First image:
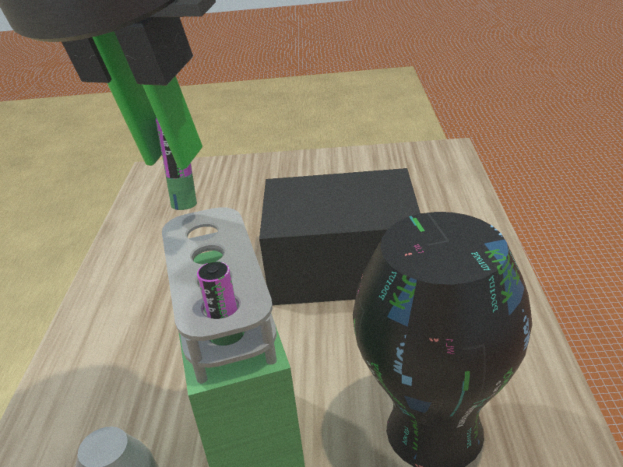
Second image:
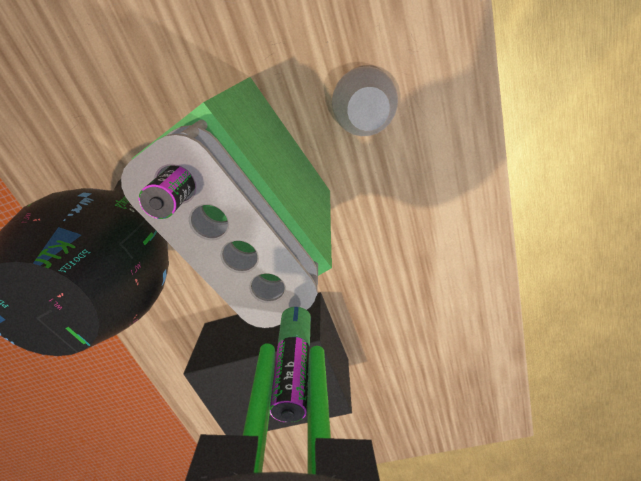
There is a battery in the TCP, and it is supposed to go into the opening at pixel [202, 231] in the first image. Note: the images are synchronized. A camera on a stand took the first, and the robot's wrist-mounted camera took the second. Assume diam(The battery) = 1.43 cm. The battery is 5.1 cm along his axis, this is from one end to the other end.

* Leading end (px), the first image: [184, 205]
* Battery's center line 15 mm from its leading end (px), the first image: [180, 180]
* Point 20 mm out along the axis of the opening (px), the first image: [195, 199]
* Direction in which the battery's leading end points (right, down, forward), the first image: [0.05, 0.88, 0.47]
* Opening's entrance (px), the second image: [267, 288]
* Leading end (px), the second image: [296, 316]
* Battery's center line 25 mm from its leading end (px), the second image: [292, 358]
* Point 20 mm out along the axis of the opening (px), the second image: [261, 314]
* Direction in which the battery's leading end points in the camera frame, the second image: [0.01, -0.57, 0.82]
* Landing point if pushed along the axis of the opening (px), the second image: [297, 305]
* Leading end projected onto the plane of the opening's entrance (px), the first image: [187, 218]
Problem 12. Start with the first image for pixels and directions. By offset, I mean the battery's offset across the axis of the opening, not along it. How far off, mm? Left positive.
6 mm
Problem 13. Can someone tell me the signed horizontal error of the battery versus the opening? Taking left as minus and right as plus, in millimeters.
-6 mm
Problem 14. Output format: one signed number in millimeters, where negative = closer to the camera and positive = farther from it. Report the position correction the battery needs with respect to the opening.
-17
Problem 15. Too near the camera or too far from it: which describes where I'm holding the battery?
Too far from it.
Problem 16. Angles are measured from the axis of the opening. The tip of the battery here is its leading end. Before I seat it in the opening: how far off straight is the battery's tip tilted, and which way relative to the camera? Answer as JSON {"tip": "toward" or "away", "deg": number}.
{"tip": "toward", "deg": 5.5}
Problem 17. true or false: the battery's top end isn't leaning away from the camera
false
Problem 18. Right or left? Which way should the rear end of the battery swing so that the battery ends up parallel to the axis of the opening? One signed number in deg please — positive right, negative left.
-3.6
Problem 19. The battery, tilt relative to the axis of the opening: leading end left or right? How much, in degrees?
Left, 3.6 degrees
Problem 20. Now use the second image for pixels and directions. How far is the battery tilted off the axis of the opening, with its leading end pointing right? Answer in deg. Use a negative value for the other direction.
-1.3
